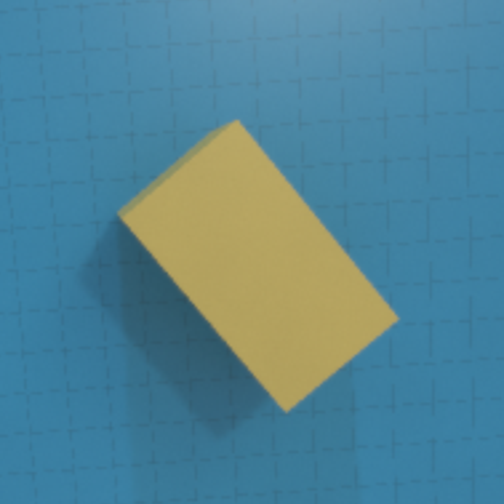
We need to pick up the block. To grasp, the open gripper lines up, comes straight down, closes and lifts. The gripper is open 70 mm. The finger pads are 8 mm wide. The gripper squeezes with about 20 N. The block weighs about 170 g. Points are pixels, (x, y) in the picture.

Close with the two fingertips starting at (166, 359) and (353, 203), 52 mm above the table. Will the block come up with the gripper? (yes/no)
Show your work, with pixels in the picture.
Way in: clear.
The fingers overlap it by 9 mm from their tips.
Width at the pads: 41 mm
Once gripped, the pads press on it head-on.
Weight: about 170 g
Center of mass: (245, 261), 4 mm horizontally from the middle of where it's gripped
The pads can hold that.
Answer: yes
